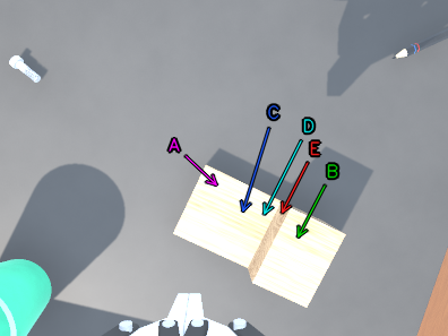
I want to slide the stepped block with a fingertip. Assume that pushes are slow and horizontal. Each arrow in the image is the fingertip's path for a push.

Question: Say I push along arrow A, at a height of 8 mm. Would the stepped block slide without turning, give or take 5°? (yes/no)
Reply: yes
